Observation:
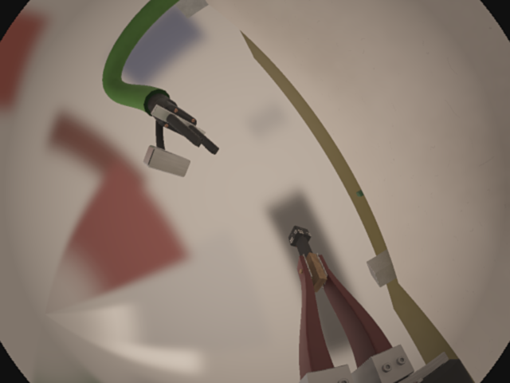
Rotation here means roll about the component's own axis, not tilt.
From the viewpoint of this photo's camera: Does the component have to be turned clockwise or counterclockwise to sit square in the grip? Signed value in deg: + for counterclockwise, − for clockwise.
19.0
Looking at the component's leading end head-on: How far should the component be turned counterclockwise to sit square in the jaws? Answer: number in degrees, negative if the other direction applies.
-19.0
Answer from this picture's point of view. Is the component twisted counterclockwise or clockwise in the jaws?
Clockwise
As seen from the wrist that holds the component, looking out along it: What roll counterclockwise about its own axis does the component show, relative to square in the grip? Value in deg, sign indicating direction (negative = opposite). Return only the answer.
-19.0
